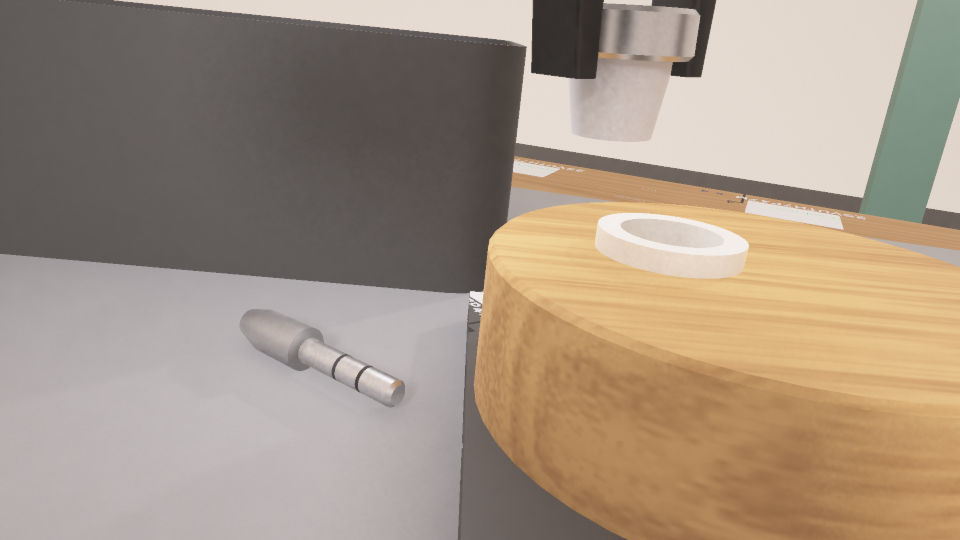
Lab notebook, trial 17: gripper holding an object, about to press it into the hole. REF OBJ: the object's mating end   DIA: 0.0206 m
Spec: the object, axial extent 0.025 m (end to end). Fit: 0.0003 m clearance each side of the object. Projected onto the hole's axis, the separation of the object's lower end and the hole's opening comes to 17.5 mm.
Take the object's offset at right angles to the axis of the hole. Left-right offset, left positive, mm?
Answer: 16 mm

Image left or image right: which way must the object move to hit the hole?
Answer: Image right

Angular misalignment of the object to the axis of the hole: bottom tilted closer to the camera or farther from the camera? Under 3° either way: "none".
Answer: none

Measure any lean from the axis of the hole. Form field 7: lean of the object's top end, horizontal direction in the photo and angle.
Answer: Left, 2°

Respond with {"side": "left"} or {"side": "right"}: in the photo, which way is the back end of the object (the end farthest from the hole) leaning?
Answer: {"side": "left"}

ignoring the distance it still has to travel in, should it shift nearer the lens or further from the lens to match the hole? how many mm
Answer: nearer the lens, 5 mm
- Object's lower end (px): x=610, y=135
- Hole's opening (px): x=671, y=232
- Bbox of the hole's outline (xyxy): [620, 218, 724, 247]
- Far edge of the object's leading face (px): x=613, y=129
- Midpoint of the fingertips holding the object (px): x=621, y=75
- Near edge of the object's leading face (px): x=607, y=140
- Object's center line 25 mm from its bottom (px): x=625, y=8
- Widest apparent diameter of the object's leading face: 80 px
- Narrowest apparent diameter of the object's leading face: 11 px
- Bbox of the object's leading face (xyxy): [571, 128, 651, 141]
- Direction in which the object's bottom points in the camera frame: [-0.06, 0.94, 0.33]
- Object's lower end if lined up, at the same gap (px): x=687, y=148
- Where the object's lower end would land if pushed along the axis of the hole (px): x=598, y=215
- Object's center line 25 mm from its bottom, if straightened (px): x=630, y=8
